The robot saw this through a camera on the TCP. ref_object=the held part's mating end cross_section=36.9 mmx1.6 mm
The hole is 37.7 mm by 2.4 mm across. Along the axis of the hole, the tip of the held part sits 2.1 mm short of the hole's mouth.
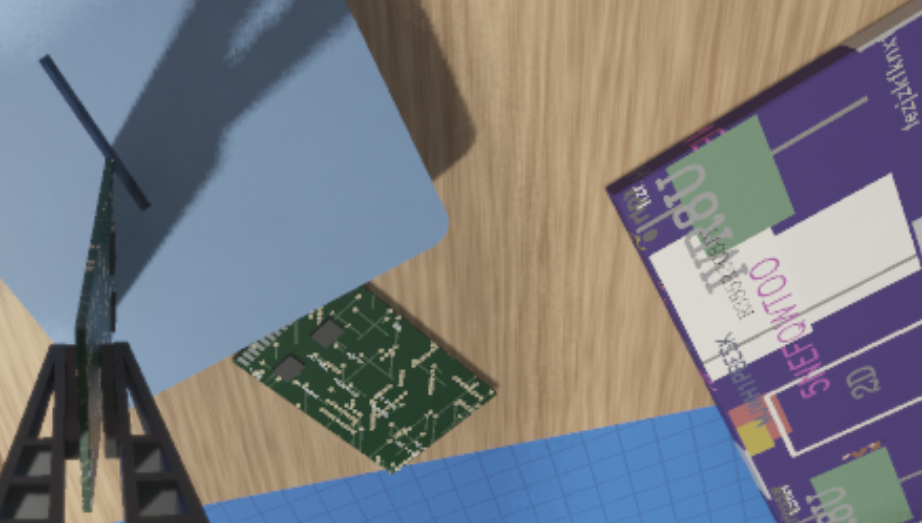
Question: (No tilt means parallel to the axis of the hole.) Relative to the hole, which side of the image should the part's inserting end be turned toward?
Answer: Left
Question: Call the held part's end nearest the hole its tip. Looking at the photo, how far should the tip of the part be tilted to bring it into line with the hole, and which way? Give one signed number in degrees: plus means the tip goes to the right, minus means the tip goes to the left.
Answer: -4°
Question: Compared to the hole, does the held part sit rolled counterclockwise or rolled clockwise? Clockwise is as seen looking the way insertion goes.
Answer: Clockwise
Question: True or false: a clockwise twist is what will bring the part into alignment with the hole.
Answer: False
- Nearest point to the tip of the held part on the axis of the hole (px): (97, 139)
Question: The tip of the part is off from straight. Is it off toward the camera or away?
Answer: toward
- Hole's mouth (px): (97, 136)
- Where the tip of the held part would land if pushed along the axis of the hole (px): (110, 236)
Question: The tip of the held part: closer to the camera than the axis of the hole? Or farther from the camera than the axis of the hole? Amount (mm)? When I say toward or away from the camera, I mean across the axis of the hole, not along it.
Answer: 22 mm farther
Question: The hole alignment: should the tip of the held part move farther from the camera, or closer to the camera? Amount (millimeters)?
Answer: 22 mm closer
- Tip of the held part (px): (110, 240)
